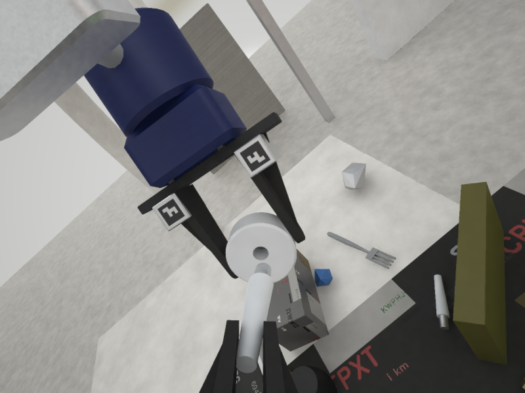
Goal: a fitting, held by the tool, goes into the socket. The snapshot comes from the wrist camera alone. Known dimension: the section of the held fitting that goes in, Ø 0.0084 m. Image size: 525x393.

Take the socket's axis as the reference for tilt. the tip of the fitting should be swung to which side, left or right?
left

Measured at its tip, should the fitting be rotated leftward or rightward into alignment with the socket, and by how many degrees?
Leftward, 4°

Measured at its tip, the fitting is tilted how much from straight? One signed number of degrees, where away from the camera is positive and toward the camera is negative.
+2°

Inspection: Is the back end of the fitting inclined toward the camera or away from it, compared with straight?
The back end is inclined 2° toward the camera.

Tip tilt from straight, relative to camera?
2° away from the camera.

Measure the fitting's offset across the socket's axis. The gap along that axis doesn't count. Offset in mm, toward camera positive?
2 mm

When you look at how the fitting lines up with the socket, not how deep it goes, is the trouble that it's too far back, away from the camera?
No

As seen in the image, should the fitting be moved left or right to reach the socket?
Left

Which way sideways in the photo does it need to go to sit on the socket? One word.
left
